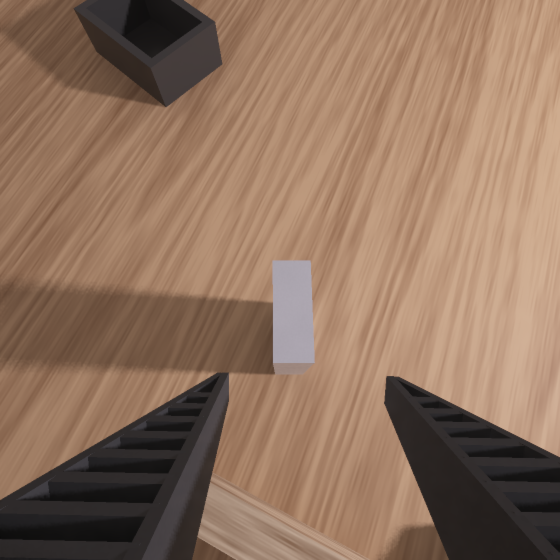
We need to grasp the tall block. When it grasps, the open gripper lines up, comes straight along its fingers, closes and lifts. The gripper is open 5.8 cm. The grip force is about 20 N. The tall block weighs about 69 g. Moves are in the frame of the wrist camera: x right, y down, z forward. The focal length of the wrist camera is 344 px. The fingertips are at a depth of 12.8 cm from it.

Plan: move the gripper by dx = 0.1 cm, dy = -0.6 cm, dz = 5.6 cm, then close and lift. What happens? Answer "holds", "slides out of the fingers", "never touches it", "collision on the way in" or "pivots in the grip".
holds
